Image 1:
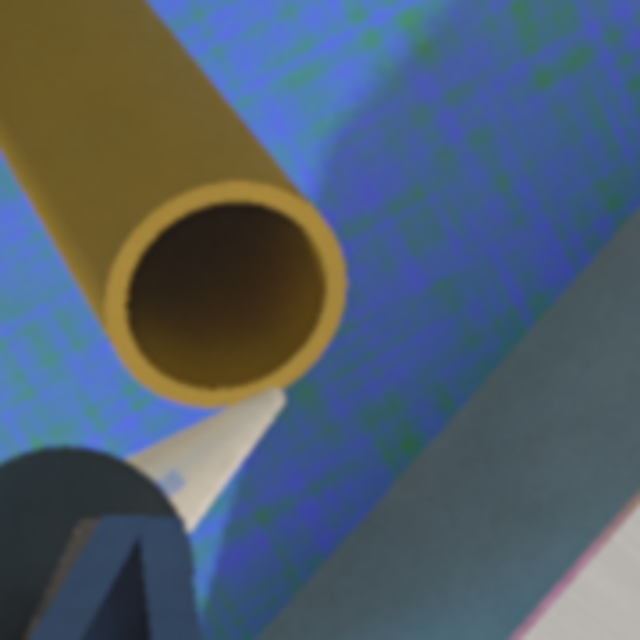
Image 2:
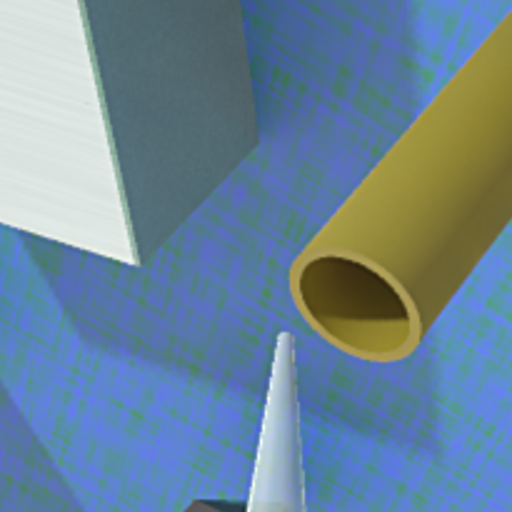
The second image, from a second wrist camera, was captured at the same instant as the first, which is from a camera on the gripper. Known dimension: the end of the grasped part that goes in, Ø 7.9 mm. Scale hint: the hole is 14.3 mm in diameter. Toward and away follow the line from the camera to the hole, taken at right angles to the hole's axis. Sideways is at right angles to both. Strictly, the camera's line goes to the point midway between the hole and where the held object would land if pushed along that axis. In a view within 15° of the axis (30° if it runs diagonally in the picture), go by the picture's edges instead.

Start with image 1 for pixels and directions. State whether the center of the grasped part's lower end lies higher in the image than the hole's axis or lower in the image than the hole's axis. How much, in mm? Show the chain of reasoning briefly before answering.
Leading end at (272, 398), hole at (227, 296)
Gap along the axis ≈ 10.3 mm
Pushed straight in, it lands at (235, 343)
Its miss has a component of 48.6 px toward the bottom of the picture
Scale that way ≈ 13.0 px/mm
Offset = 48.6 / 13.0 = 3.7 mm
Answer: Lower, 3.7 mm
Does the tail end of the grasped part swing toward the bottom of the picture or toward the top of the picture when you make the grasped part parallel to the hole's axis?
Down
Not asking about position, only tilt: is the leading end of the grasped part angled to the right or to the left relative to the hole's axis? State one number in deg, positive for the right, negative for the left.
25
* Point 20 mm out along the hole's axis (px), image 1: (301, 404)
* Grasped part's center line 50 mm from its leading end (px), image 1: (64, 573)
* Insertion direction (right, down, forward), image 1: [-0.44, -0.29, 0.85]
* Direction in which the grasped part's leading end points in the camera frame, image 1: [0.00, -0.08, 1.00]
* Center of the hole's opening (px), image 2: (354, 305)
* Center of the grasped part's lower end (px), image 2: (285, 337)
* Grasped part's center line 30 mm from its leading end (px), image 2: (277, 505)
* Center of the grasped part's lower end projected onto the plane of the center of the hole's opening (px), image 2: (330, 283)
